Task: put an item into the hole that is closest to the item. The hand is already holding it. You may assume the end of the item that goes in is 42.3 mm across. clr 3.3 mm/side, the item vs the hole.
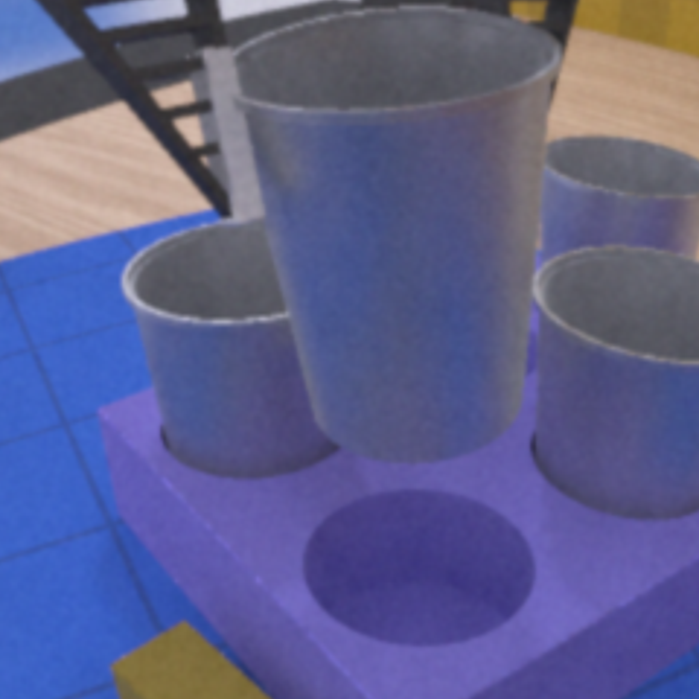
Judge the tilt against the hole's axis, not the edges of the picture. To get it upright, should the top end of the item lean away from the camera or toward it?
away
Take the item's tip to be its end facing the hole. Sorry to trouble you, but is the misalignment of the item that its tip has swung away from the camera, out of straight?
Yes
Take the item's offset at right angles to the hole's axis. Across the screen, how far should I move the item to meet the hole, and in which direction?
2 mm to the right
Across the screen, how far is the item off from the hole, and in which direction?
2 mm to the left
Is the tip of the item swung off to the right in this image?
Yes.
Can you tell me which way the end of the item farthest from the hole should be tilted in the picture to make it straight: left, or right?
Right
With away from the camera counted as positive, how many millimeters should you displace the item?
-15 mm
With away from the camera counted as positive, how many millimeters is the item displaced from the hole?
15 mm
